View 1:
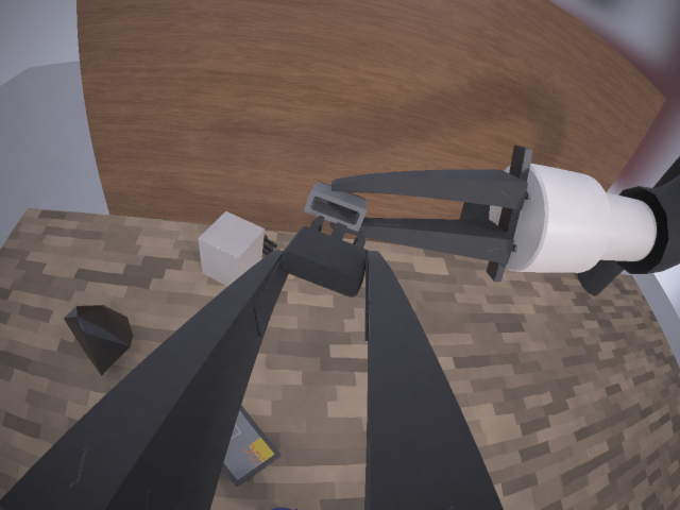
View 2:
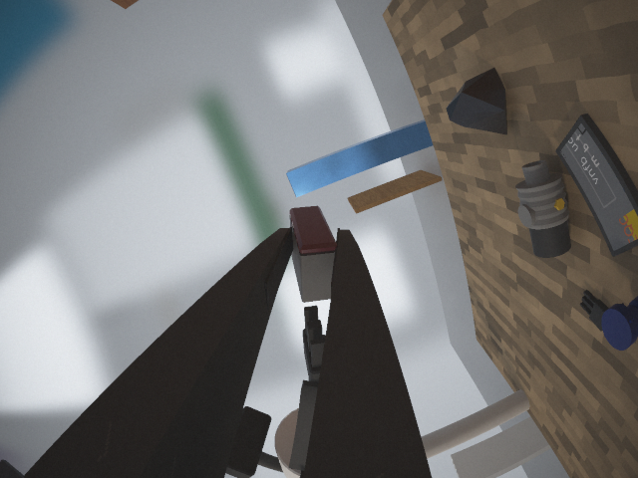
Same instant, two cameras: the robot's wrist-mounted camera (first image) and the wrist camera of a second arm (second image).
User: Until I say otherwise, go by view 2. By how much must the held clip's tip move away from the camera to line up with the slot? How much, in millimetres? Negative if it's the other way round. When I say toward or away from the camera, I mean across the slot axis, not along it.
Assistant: 4.5
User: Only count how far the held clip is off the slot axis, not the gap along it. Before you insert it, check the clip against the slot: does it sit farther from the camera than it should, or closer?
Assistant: Closer
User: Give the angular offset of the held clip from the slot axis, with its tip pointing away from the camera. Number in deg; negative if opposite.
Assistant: -5
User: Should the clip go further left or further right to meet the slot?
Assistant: left
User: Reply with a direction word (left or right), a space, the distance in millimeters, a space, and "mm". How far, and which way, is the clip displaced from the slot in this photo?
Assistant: right 0.8 mm
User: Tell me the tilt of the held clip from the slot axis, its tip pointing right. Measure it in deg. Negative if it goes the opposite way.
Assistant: -1
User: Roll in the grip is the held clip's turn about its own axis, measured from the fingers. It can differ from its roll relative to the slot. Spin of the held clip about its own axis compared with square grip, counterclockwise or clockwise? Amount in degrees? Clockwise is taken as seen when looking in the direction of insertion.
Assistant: clockwise, 20°
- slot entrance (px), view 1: (335, 210)
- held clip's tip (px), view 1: (340, 229)
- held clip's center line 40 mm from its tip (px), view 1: (321, 270)
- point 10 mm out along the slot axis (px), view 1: (333, 216)
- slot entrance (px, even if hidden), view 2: (311, 275)
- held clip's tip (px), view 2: (314, 323)
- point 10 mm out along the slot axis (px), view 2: (312, 294)
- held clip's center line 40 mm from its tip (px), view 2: (315, 368)
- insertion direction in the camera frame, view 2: [0.00, -0.85, -0.52]
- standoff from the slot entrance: 23.7 mm
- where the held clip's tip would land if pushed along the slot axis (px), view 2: (313, 282)
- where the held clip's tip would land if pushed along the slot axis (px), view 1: (343, 213)
